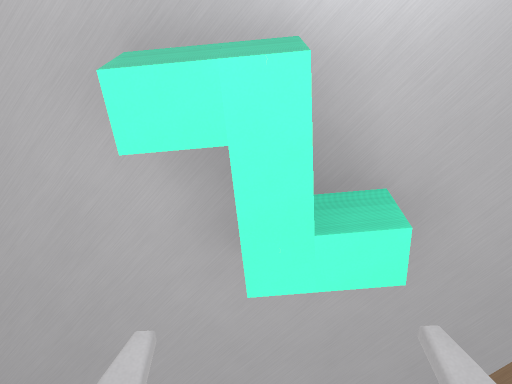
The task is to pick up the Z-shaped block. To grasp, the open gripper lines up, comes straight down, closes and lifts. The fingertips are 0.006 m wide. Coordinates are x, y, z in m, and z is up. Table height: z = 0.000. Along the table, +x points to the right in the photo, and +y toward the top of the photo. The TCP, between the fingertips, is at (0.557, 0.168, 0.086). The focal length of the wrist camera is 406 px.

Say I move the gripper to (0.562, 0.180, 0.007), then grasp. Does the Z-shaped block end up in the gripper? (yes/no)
yes
